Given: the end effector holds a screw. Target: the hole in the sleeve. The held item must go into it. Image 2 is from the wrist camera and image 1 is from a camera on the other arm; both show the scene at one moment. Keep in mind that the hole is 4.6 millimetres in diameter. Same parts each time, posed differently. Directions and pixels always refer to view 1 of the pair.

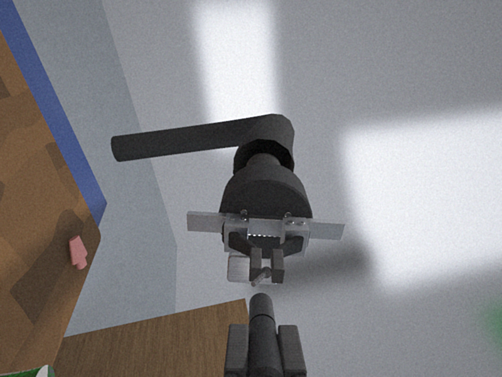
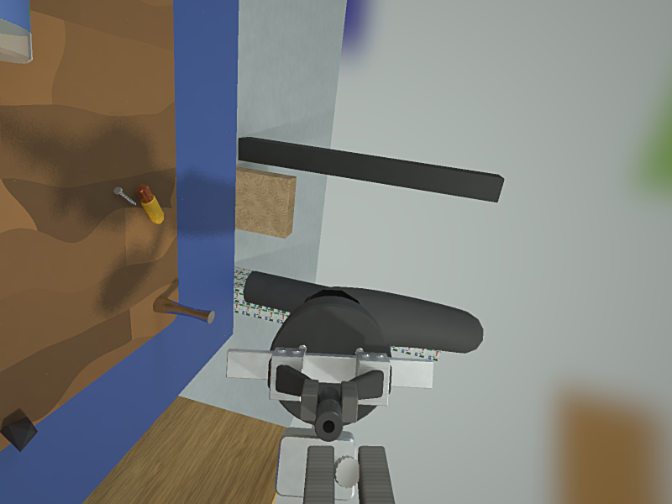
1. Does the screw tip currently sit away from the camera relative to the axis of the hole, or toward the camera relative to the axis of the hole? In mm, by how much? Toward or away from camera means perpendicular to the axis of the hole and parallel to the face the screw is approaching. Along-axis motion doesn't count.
Toward, 1.7 mm

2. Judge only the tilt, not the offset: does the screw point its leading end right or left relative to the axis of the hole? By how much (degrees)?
Left, 18°

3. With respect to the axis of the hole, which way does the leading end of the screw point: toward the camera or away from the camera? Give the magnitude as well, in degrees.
Toward, 8°

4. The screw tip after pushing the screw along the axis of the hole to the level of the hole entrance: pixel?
(253, 300)

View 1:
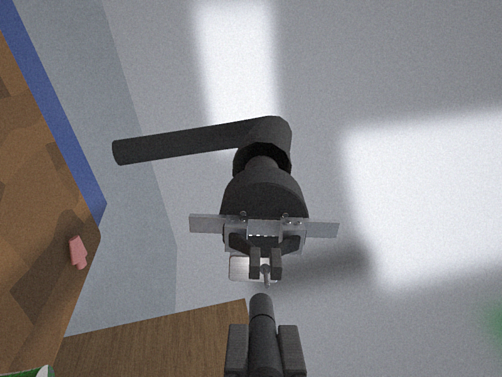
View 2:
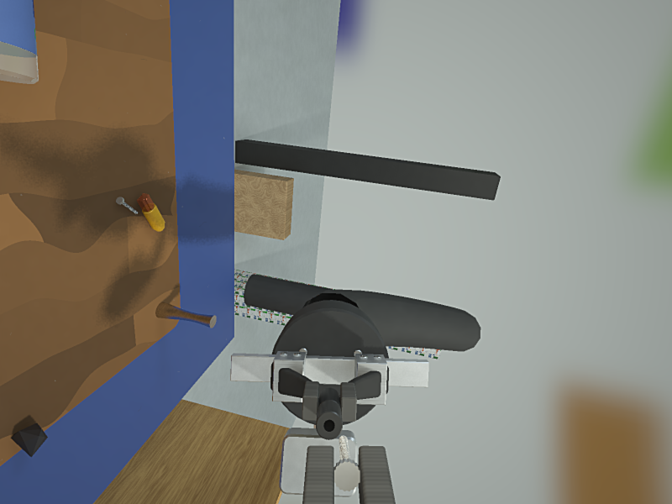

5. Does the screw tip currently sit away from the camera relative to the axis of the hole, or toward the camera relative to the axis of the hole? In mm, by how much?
Away, 3.7 mm

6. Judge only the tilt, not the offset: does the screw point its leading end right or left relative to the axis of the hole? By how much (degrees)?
0°

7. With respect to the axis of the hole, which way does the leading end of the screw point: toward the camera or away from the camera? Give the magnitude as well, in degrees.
0°

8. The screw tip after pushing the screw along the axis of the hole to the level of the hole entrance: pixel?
(270, 310)

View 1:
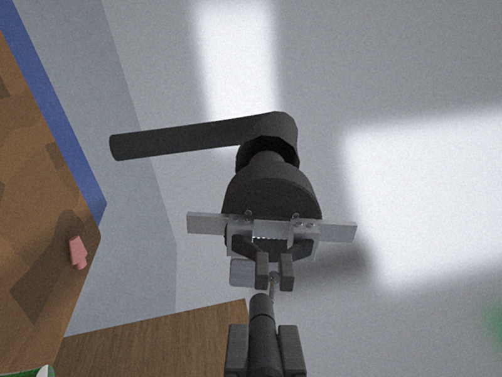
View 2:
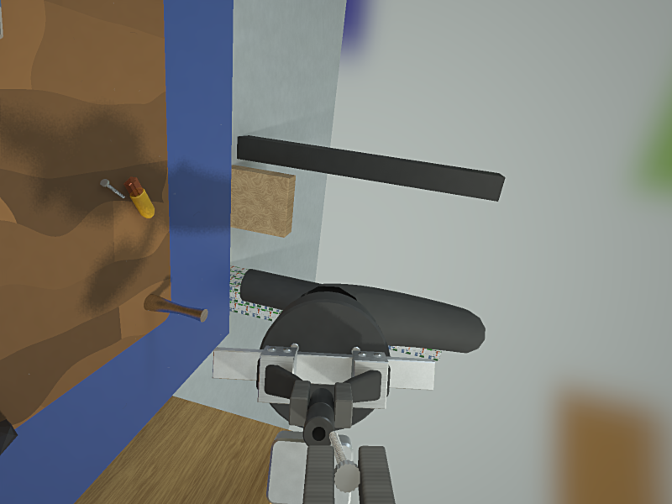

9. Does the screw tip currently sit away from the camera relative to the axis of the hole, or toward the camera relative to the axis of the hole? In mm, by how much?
Away, 0.7 mm

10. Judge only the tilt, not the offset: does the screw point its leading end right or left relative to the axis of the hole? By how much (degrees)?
Left, 8°

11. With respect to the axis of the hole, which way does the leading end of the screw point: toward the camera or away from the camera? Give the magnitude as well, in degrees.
Away, 3°

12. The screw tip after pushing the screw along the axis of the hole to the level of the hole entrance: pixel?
(271, 304)

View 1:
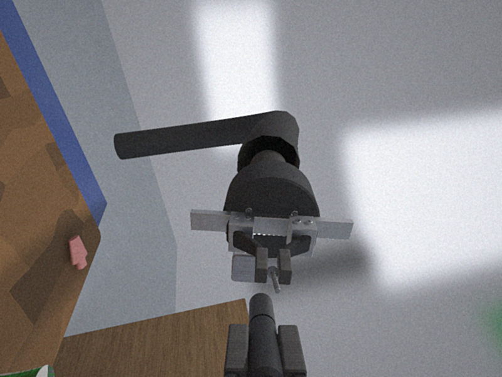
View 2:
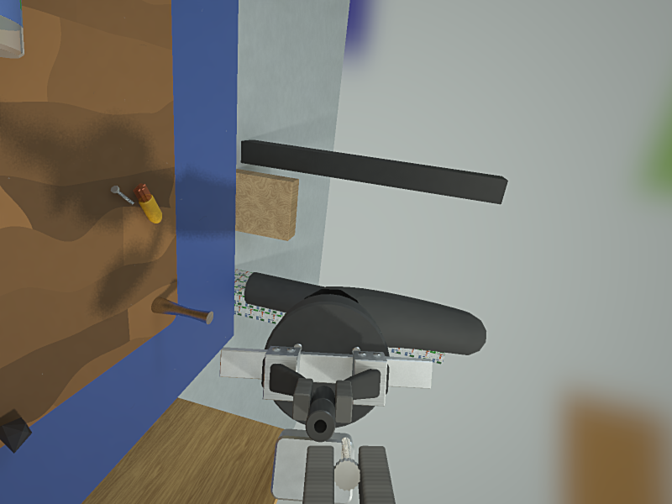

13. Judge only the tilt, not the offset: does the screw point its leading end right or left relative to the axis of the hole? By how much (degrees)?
Right, 2°

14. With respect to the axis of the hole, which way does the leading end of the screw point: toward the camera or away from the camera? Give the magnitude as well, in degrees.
Toward, 1°

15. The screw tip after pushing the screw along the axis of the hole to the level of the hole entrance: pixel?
(279, 301)
